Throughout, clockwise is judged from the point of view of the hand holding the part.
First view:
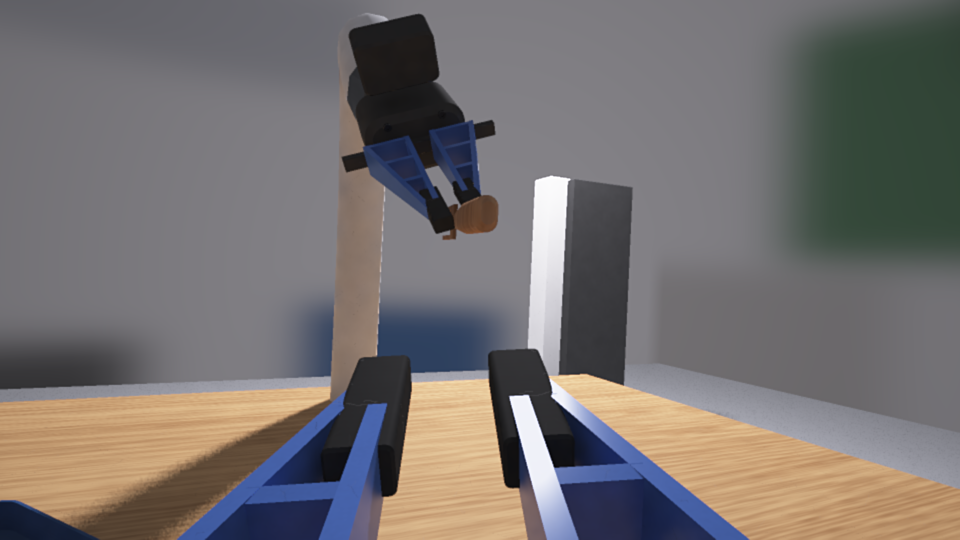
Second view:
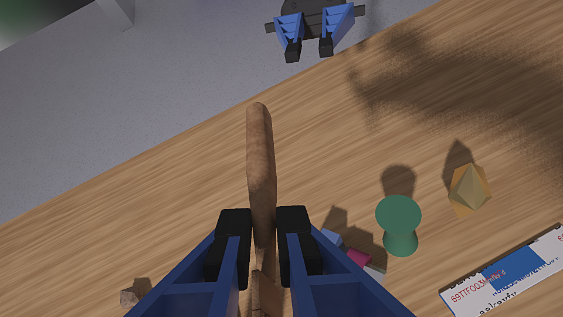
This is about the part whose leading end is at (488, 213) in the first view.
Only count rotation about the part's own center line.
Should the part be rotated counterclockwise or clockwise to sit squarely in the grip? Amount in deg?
19 degrees clockwise
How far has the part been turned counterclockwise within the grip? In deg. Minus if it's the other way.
19
